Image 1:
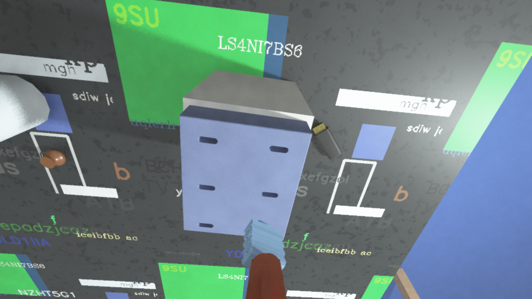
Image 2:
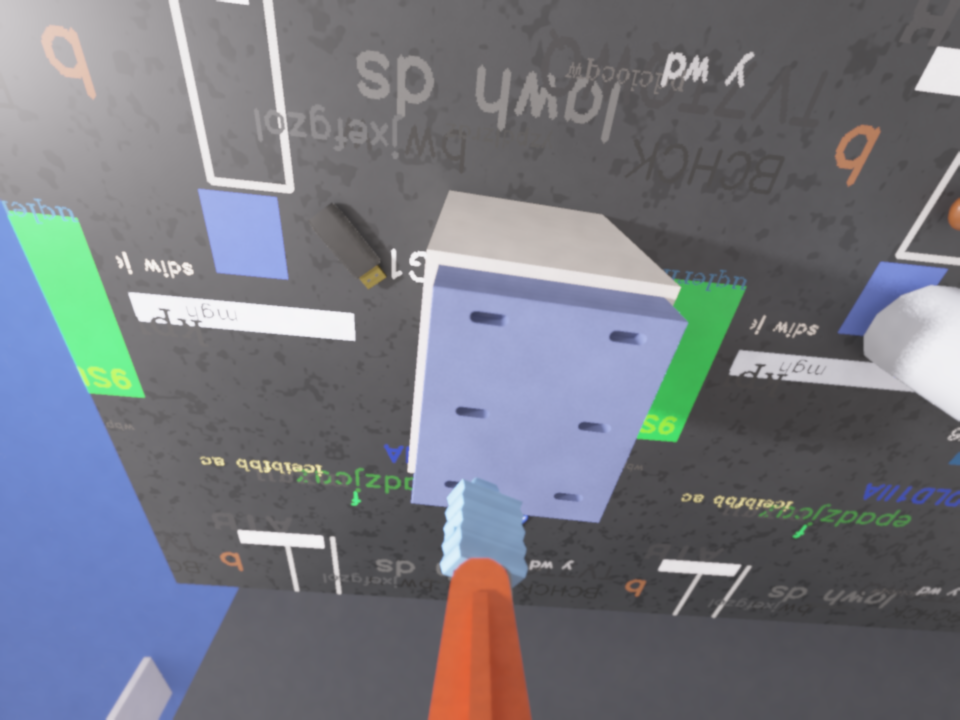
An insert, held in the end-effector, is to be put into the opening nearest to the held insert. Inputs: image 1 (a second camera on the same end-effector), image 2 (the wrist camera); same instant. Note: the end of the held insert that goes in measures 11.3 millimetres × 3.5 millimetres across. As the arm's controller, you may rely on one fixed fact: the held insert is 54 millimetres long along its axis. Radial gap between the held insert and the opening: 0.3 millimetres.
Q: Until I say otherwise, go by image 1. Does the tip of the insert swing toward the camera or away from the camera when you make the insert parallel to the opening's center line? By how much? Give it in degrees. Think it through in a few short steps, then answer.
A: If it were straight, the insert would be seen about 47° from end-on
It's seen about 43° from end-on
Its tail end leans 47 - 43 = 4° toward the camera, so its tip points away from the camera
So: Toward, 4 degrees
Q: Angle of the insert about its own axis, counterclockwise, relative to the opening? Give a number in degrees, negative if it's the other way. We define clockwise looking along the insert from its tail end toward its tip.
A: -21
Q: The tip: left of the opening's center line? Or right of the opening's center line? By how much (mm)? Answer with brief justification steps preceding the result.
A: Tip at (263, 223), opening at (269, 194)
Gap along the axis ≈ 29.0 mm
Pushed straight in, it lands at (263, 191)
Its miss has a component of 6.1 px left
Scale that way ≈ 1.44 px/mm
Offset = 6.1 / 1.44 = 4.2 mm
So: Left, 4.2 mm
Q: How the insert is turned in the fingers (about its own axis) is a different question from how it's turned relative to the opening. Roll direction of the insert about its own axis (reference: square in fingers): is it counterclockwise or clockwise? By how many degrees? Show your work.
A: Across its tip, its midline runs from (257, 221) to (269, 225)
Square in the fingers, that would run from (256, 223) to (270, 223)
So it's rolled about 29° clockwise
So: Clockwise, 29 degrees
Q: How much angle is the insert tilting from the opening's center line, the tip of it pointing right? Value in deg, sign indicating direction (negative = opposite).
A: -1
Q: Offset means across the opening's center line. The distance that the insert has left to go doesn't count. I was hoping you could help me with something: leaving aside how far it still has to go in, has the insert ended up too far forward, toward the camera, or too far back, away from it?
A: forward
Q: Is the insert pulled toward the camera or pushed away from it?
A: pulled
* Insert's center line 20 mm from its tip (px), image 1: (263, 252)
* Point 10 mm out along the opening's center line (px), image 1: (270, 204)
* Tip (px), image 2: (485, 483)
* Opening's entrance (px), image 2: (472, 412)
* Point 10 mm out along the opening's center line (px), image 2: (471, 431)
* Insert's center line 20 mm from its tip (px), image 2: (484, 547)
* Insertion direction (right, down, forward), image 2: [0.01, -0.52, 0.86]
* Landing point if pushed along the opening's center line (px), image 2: (484, 420)
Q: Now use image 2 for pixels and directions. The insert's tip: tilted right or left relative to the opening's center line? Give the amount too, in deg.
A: Right, 1 degree
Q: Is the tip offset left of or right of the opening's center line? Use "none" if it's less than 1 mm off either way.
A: Right
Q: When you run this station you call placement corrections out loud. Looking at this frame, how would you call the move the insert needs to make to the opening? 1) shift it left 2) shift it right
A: 1
